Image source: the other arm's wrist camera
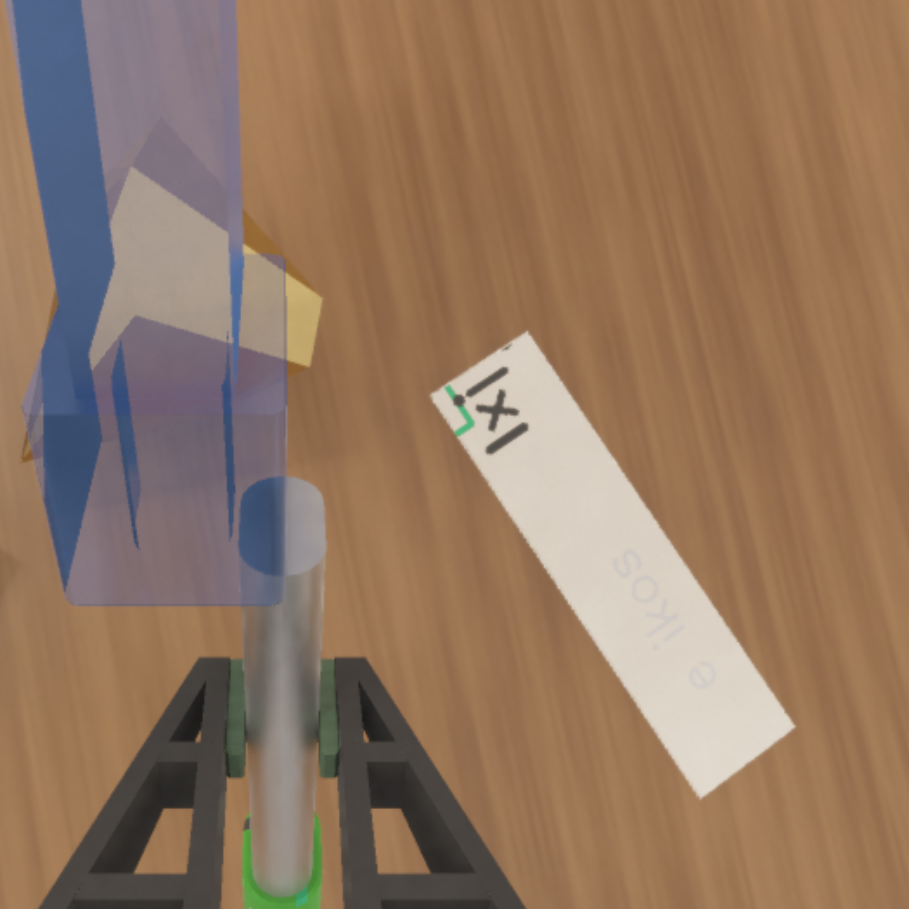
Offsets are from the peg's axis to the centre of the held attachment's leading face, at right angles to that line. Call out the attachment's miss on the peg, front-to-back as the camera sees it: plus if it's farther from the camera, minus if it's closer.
+2.2 mm

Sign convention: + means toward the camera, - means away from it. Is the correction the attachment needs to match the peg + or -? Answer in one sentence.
The correction is +.

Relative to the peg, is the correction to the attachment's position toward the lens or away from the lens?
Toward the lens

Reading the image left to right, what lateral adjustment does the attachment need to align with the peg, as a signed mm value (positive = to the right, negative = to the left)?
+9.7 mm

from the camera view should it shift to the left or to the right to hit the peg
to the right
